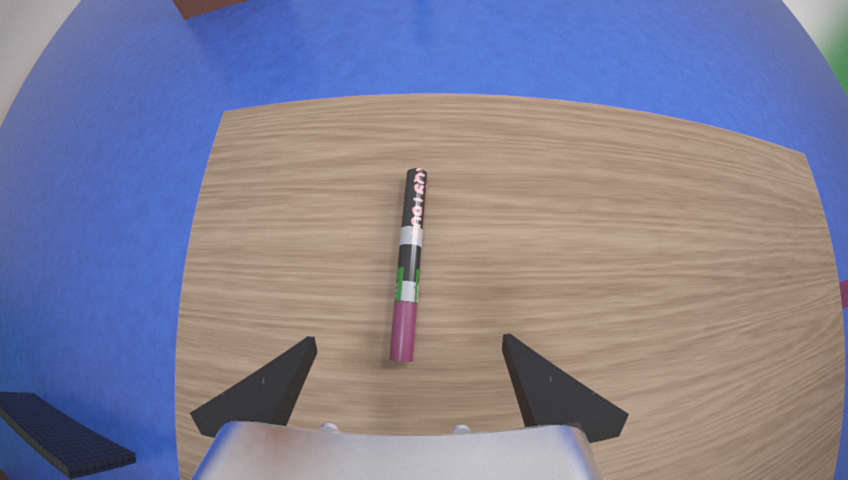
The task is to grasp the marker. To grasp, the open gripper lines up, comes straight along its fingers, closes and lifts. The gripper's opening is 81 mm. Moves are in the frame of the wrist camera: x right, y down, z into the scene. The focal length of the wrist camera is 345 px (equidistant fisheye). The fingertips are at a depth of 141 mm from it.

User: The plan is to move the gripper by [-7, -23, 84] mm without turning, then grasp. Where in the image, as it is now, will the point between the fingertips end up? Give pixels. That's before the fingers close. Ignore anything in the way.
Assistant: [403, 273]

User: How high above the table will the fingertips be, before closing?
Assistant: 23 mm

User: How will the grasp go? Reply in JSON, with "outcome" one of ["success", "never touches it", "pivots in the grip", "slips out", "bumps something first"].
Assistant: {"outcome": "never touches it"}

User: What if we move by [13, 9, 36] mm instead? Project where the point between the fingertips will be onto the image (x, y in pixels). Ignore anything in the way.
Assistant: [436, 340]

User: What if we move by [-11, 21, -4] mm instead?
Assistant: [382, 393]

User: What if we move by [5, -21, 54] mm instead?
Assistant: [419, 280]

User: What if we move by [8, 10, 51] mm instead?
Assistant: [425, 336]

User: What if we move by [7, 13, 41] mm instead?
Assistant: [423, 346]

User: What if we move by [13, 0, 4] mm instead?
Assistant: [437, 342]

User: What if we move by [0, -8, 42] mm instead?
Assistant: [411, 308]

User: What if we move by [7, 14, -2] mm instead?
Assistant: [425, 377]
